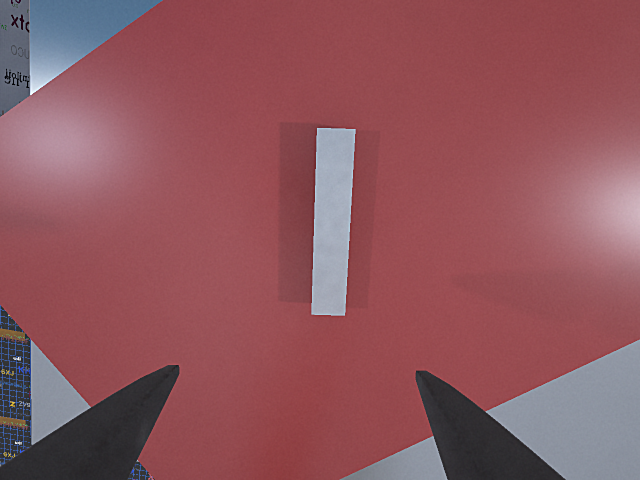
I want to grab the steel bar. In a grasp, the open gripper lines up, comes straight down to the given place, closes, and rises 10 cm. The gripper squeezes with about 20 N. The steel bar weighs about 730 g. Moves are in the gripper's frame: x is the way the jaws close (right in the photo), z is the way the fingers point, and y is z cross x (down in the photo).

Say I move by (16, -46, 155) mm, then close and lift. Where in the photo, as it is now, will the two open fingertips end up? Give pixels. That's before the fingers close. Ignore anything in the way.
(270, 203) and (390, 206)

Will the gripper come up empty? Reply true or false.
false

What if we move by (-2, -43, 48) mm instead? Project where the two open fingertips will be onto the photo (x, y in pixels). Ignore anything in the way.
(205, 239) and (395, 243)

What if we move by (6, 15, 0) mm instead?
(196, 400) and (426, 405)
